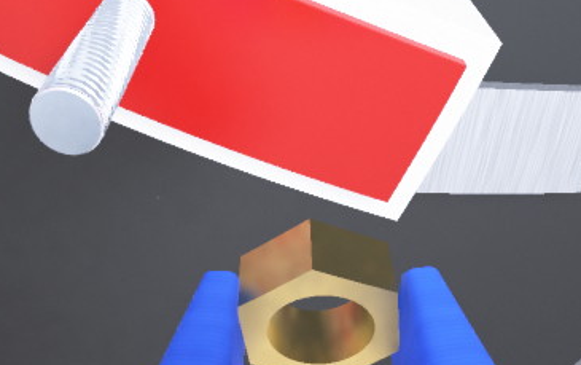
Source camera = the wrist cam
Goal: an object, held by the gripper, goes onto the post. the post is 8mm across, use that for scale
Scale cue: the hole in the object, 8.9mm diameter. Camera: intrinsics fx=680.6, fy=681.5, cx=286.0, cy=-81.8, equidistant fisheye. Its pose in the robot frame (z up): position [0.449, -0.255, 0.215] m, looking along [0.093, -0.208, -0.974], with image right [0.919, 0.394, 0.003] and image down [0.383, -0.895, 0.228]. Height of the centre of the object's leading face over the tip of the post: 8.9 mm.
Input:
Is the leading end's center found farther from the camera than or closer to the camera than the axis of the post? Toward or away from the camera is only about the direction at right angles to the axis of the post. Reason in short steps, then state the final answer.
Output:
Leading end at (317, 277), post at (65, 123)
Gap along the axis ≈ 8.9 mm
Pushed straight on, it lands at (314, 218)
Its miss has a component of 39.8 px farther from the camera
Scale that way ≈ 8.15 px/mm
Offset = 39.8 / 8.15 = 4.9 mm
So: farther
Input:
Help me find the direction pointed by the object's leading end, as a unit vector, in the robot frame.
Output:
[0.00, 0.00, -1.00]
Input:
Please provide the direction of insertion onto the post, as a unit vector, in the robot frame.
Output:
[0.00, 0.00, -1.00]
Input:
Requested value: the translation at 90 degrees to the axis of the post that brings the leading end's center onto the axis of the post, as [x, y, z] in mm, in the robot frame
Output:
[-26.4, 0.3, 0.0]
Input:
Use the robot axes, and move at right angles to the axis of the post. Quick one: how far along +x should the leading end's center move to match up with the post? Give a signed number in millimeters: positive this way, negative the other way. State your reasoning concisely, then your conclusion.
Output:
Move right ≈ -26.0 mm, along [0.98, 0.17, 0.00]
Move farther from the camera ≈ -4.9 mm, along [0.17, -0.98, 0.00]
x: -26.0 × 0.98 + -4.9 × 0.17 = -26.3 mm
So: -26.3
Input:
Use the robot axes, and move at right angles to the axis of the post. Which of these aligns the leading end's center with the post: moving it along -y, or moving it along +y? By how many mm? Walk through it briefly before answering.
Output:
Move right ≈ -26.0 mm, along [0.98, 0.17, 0.00]
Move farther from the camera ≈ -4.9 mm, along [0.17, -0.98, 0.00]
y: -26.0 × 0.17 + -4.9 × -0.98 = 0.4 mm
So: 0.4 mm +y
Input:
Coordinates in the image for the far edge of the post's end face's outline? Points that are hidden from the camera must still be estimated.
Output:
(61, 154)
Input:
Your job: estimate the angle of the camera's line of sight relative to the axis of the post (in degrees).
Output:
35
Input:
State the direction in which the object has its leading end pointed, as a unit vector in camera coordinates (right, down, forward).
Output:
[0.00, -0.23, 0.97]
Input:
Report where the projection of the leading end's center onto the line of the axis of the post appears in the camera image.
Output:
(36, 173)
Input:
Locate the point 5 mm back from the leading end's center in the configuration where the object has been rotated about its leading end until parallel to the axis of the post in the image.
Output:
(320, 316)
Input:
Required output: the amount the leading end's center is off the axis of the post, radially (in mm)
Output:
26.4
